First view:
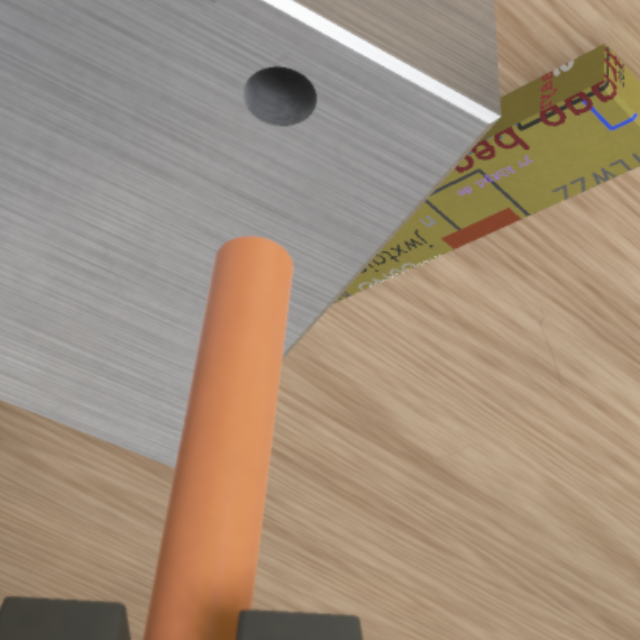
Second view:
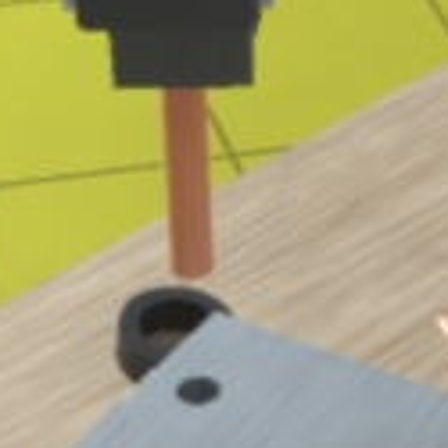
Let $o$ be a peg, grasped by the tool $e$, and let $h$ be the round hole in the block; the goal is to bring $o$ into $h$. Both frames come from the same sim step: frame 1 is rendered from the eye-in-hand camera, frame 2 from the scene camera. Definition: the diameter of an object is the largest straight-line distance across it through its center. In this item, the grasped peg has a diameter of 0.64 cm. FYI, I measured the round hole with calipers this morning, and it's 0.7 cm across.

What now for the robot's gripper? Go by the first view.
It's lined up and straight, so guide it straight in.
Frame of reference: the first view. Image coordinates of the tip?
[253, 265]
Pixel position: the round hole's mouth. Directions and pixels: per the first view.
[280, 96]
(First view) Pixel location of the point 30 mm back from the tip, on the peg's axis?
[203, 592]
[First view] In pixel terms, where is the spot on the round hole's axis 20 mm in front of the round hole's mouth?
[257, 241]
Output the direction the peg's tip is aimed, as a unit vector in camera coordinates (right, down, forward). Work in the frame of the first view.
[0.03, -0.68, 0.74]
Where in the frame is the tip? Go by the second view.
[192, 267]
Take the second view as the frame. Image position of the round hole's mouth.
[198, 390]
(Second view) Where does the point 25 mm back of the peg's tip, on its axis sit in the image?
[184, 119]
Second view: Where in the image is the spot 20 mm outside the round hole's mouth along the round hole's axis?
[193, 282]
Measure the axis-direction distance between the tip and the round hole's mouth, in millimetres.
23 mm
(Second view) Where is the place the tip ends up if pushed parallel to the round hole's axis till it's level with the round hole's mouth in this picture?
[198, 390]
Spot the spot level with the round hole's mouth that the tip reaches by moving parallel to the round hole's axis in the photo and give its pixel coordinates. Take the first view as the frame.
[279, 96]
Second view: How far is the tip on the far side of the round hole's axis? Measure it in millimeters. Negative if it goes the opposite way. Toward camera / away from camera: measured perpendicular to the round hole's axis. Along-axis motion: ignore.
0
